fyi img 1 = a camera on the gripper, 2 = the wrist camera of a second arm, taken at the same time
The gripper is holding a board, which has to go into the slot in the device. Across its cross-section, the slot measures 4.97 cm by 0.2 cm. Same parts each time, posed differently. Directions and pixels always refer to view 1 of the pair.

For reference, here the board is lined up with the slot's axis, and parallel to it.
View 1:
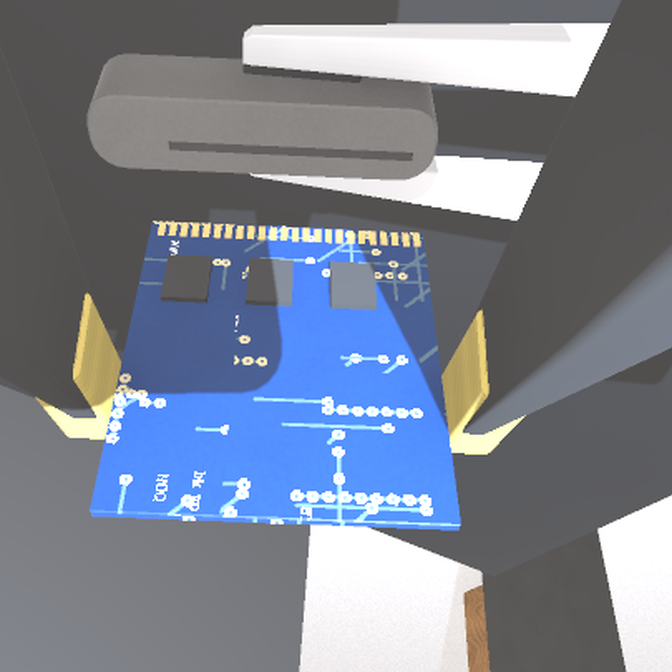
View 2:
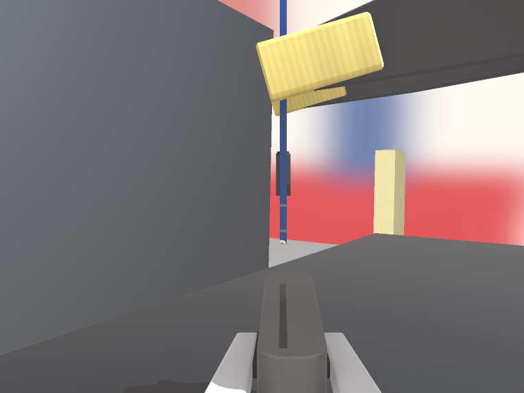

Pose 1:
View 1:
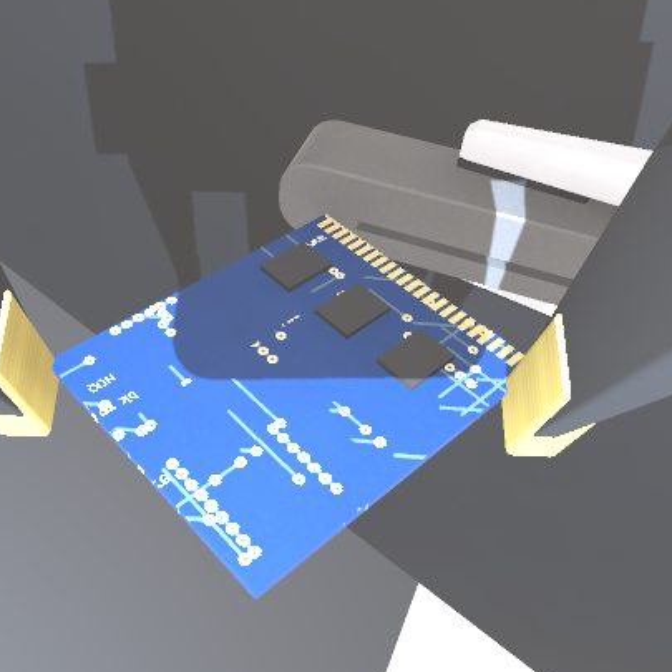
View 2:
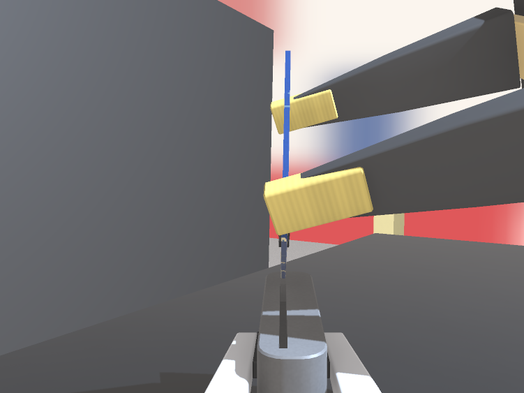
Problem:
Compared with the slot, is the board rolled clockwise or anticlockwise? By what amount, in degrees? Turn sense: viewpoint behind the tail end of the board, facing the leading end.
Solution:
0 degrees

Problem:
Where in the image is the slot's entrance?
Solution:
(486, 260)

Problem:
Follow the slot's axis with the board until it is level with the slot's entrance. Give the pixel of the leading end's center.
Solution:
(438, 246)

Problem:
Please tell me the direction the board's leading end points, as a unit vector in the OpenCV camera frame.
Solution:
[0.74, -0.49, 0.45]

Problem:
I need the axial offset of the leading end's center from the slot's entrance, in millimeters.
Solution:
11 mm

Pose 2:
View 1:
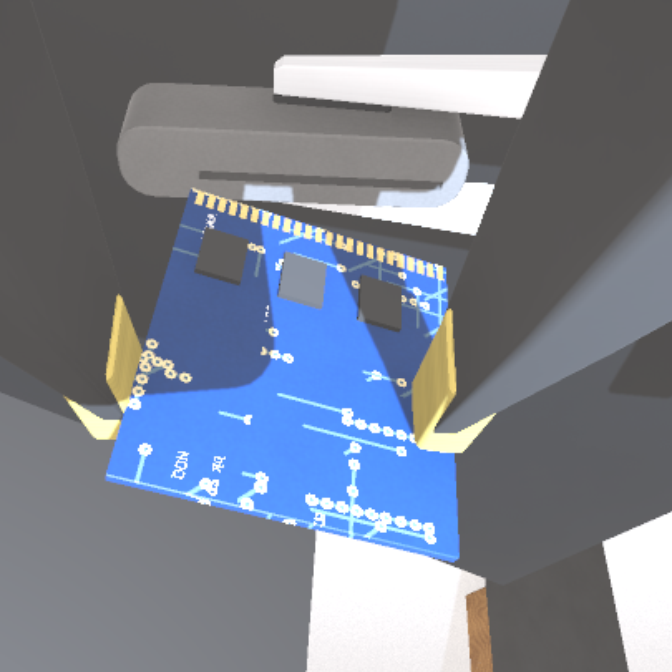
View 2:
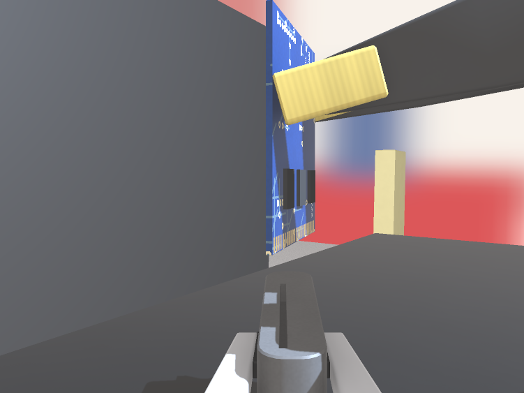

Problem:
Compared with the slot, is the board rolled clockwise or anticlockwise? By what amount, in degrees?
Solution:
clockwise, 15 degrees

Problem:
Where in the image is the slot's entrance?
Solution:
(320, 180)

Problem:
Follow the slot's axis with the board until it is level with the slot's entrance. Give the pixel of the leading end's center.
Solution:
(321, 166)

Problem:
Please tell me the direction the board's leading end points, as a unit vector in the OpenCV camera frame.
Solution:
[0.10, -0.79, 0.61]

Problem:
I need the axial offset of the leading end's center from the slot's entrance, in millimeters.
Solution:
20 mm

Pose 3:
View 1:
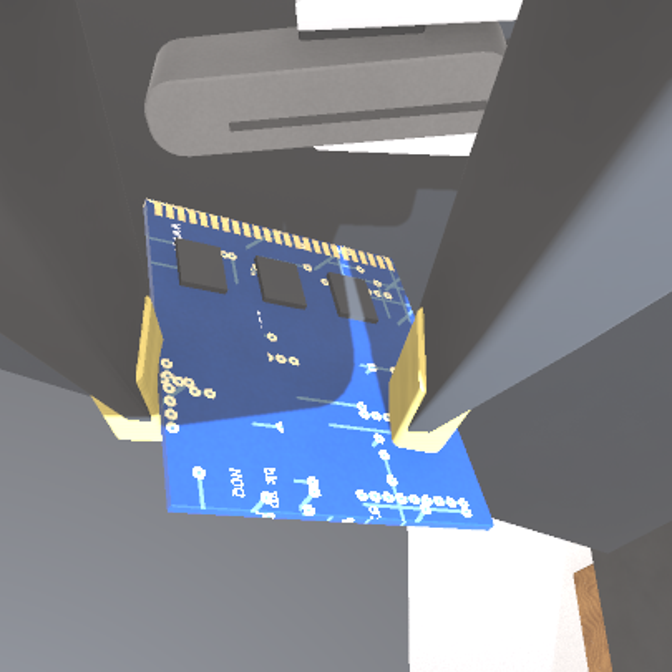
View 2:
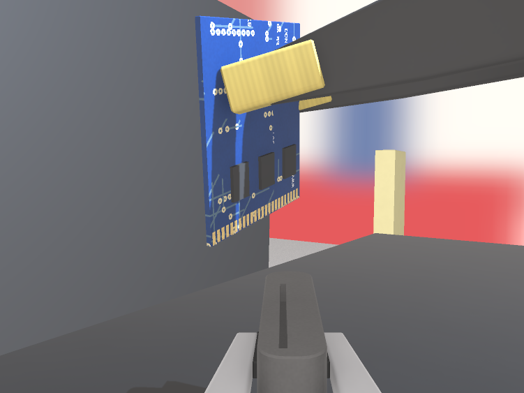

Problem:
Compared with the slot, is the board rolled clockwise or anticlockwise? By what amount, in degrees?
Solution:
clockwise, 31 degrees

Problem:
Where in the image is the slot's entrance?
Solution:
(356, 116)

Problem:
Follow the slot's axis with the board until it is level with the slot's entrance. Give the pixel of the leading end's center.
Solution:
(280, 155)

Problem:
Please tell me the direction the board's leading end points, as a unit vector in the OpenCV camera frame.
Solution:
[-0.17, -0.78, 0.60]

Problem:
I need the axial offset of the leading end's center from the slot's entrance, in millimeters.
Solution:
24 mm

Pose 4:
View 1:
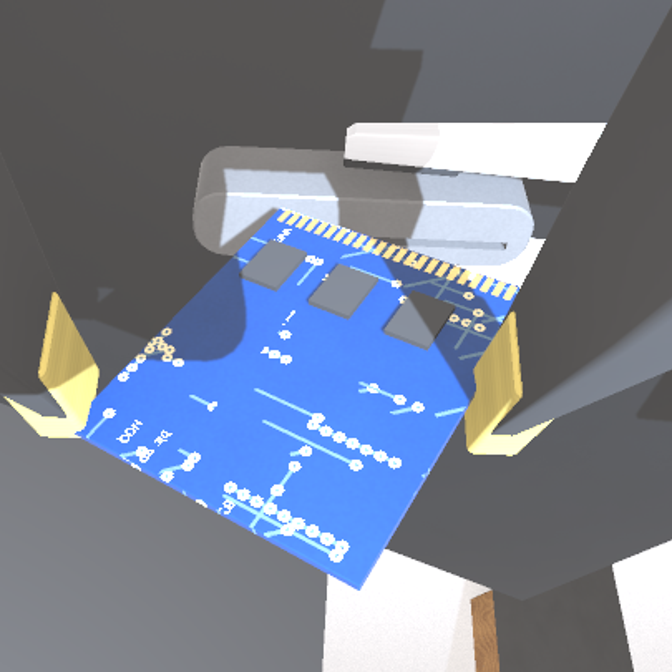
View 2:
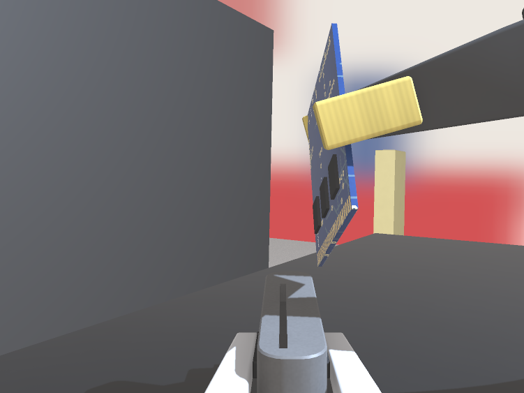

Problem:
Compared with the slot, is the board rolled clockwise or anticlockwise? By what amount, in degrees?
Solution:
anticlockwise, 6 degrees

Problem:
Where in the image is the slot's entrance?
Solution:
(388, 241)

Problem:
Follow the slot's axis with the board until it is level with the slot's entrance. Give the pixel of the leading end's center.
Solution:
(392, 182)

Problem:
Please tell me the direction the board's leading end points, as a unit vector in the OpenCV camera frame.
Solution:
[0.53, -0.68, 0.50]

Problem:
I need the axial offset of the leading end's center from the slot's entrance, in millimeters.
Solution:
19 mm

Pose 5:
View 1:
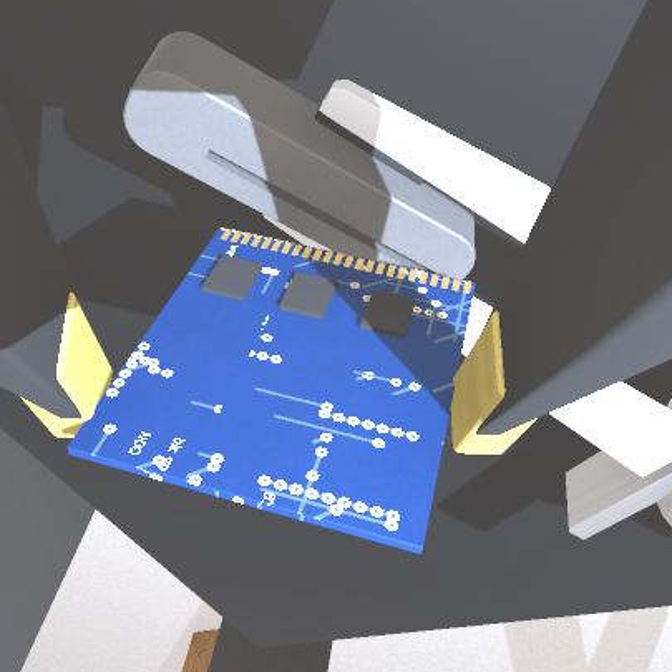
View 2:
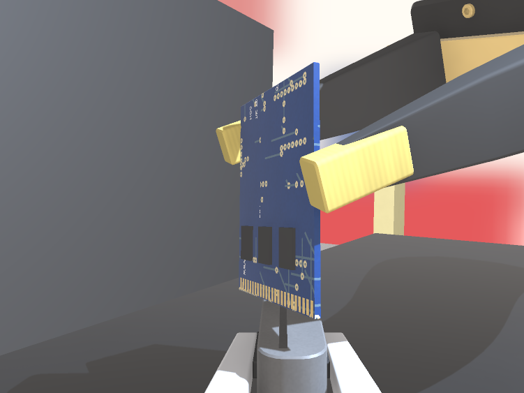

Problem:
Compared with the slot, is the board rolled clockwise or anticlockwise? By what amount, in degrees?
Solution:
anticlockwise, 25 degrees

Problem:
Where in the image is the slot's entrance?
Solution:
(327, 219)

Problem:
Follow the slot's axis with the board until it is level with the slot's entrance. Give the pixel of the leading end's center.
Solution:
(346, 243)

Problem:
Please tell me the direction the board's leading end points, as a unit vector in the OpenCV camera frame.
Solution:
[0.29, -0.67, 0.69]

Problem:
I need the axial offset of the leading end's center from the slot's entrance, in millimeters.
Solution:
4 mm
